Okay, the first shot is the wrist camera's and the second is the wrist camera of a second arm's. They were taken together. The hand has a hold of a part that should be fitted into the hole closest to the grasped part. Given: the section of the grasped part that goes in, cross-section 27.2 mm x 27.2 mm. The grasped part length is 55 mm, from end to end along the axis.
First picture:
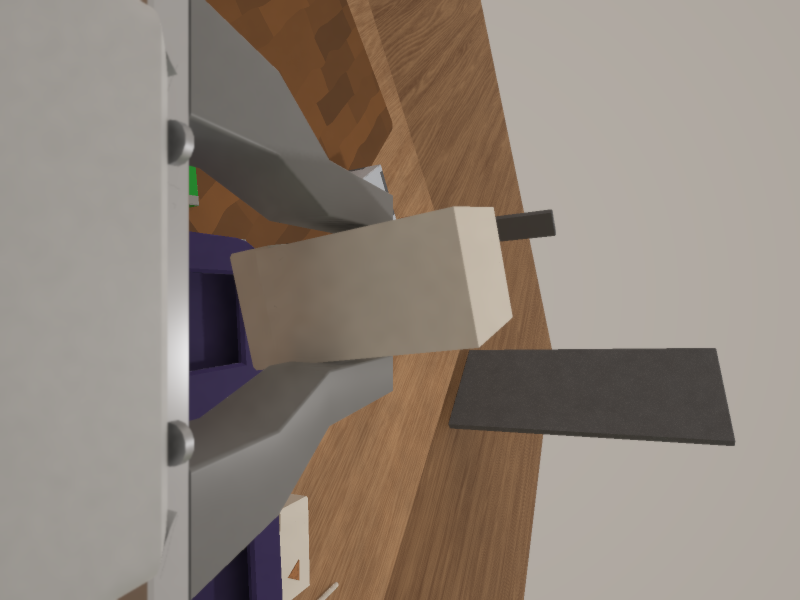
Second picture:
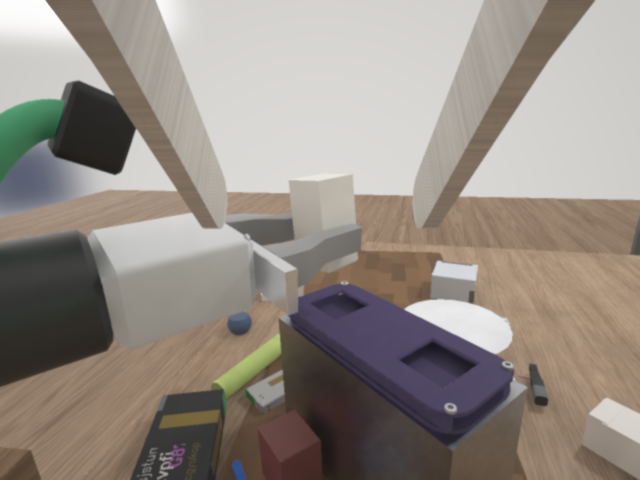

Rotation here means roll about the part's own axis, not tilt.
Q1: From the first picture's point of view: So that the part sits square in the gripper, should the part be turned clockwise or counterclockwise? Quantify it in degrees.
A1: Clockwise, 9°

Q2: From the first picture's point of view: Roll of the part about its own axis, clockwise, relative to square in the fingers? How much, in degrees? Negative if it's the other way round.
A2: -9

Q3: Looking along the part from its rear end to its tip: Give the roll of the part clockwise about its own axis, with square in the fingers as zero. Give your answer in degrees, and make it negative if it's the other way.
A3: -9

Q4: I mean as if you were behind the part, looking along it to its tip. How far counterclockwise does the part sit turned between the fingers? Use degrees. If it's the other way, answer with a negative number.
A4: 9
